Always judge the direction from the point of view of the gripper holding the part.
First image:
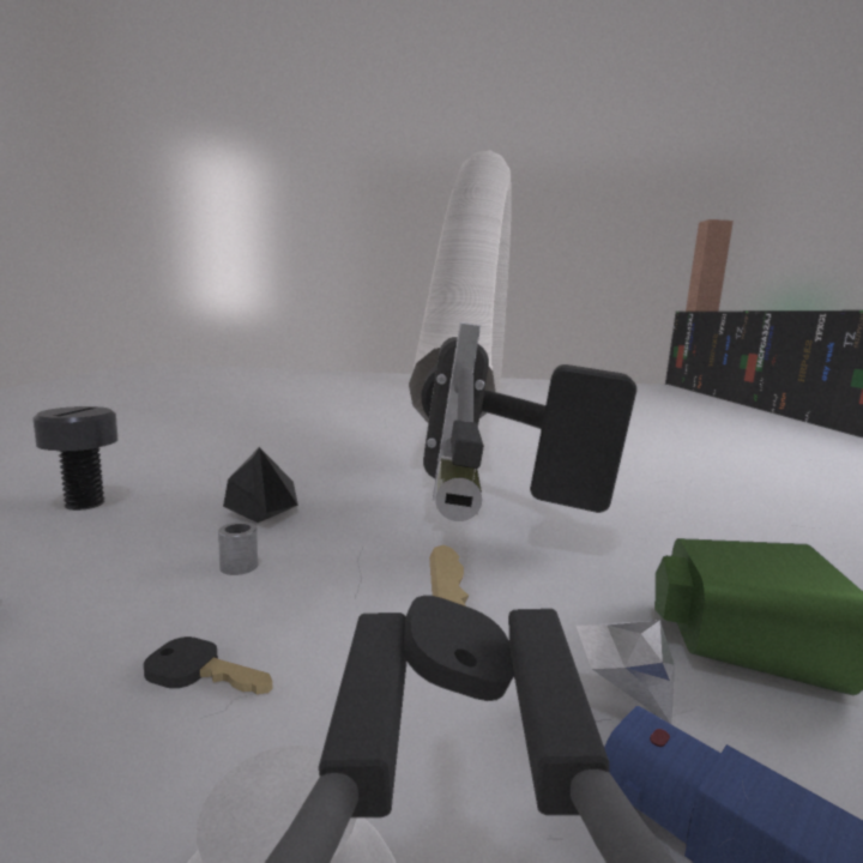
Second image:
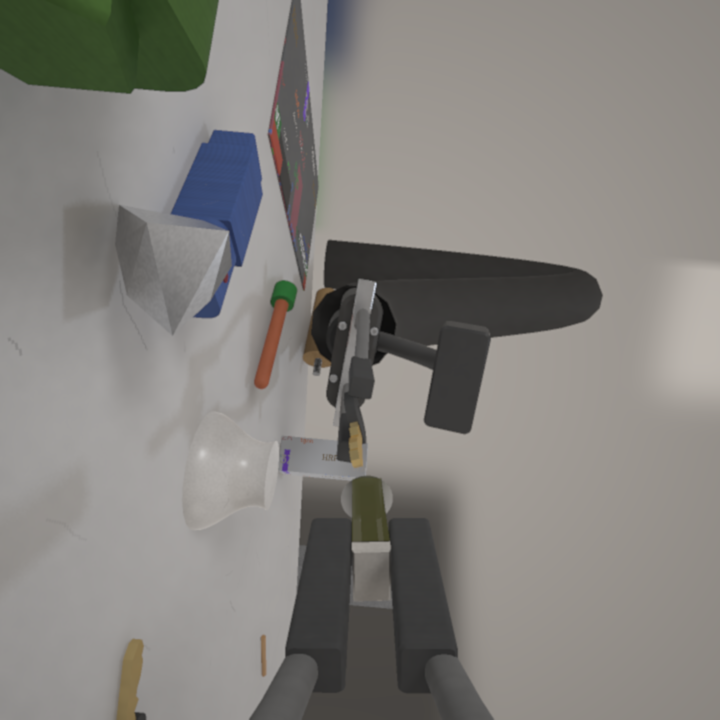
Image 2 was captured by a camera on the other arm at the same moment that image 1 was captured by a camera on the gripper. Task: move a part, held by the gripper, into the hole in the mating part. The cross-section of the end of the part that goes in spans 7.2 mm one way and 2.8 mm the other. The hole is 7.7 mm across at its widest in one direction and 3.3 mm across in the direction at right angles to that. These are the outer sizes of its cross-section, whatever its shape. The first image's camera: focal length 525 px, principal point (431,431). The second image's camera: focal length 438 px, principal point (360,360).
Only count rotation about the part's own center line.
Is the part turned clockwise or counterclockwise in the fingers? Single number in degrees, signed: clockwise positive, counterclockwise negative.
26
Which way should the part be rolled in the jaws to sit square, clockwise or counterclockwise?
Counterclockwise
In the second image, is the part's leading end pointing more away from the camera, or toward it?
Toward
